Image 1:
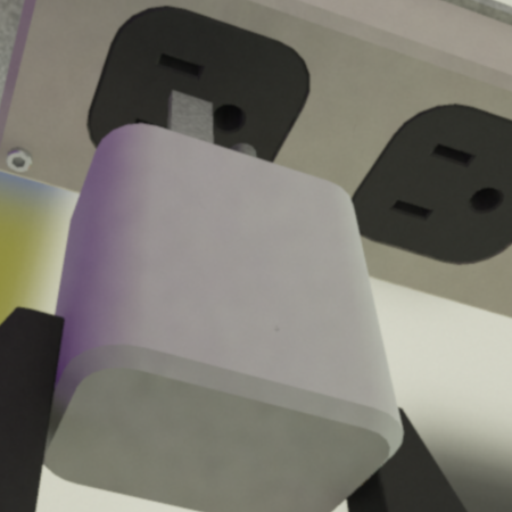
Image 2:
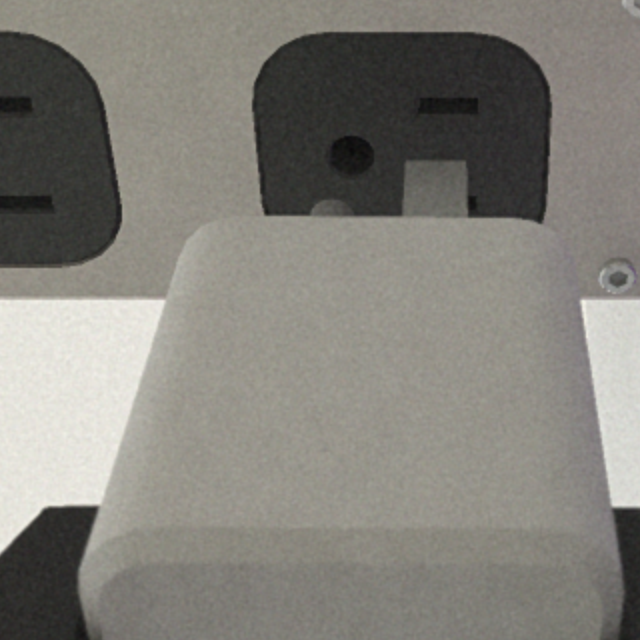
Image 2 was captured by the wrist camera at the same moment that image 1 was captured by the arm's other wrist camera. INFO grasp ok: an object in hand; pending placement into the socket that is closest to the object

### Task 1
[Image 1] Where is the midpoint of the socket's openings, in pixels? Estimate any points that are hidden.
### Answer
(195, 108)

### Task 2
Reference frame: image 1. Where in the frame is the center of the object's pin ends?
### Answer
(206, 143)

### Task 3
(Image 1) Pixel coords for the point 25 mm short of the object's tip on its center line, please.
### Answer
(208, 250)

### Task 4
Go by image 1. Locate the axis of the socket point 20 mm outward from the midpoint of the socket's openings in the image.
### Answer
(195, 181)

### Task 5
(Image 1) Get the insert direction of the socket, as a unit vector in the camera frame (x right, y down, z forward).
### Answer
[0.06, -0.72, 0.69]

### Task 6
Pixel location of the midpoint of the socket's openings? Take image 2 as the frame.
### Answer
(403, 157)

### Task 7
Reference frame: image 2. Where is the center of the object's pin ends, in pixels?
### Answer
(387, 216)

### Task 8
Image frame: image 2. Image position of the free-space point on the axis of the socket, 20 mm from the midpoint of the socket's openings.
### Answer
(397, 257)

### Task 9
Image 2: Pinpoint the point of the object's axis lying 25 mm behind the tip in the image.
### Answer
(376, 365)

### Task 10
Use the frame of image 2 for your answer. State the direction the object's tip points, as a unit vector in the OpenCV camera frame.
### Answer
[-0.01, -0.55, 0.83]

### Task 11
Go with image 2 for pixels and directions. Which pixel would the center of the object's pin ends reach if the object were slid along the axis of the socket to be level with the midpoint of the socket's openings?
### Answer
(391, 165)

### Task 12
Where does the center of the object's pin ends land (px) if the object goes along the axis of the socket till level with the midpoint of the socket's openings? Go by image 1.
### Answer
(205, 105)

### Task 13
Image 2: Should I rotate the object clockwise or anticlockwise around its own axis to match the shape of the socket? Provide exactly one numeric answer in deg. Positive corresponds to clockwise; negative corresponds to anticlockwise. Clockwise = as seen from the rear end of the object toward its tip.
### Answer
-1

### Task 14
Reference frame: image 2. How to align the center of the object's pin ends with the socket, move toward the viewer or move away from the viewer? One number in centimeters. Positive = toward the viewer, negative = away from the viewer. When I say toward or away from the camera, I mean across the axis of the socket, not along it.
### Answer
0.11
